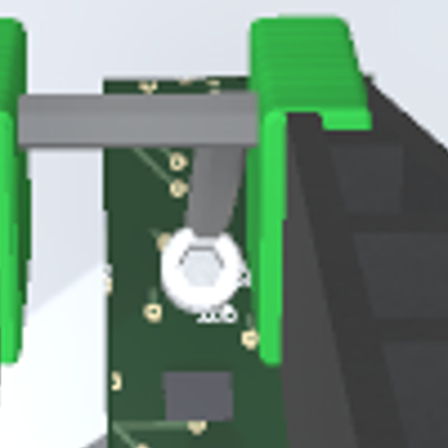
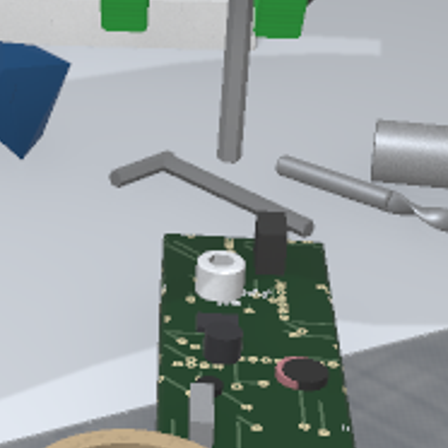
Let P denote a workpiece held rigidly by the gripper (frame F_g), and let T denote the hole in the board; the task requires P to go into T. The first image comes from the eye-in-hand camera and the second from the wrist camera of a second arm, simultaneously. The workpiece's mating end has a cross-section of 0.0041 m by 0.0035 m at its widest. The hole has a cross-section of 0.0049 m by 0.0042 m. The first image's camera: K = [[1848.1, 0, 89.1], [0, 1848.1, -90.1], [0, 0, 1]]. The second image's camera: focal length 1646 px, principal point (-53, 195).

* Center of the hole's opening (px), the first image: (201, 264)
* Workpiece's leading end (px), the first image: (207, 221)
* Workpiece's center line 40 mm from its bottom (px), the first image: (226, 127)
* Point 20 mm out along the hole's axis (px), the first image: (208, 232)
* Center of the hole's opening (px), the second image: (221, 260)
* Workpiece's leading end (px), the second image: (228, 159)
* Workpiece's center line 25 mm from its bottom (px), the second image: (239, 19)
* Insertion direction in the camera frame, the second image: [0.01, 0.90, 0.44]
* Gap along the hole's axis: 18.8 mm
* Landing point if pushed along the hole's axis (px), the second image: (221, 257)
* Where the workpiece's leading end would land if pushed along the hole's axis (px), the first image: (201, 253)

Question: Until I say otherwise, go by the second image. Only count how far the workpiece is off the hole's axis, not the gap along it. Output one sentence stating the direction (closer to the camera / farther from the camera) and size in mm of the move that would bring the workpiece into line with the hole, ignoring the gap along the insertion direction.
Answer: Move it 1.2 mm closer to the camera.

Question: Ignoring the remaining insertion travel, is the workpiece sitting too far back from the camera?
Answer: Yes.

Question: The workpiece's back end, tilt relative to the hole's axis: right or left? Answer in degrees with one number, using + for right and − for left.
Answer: 0.0
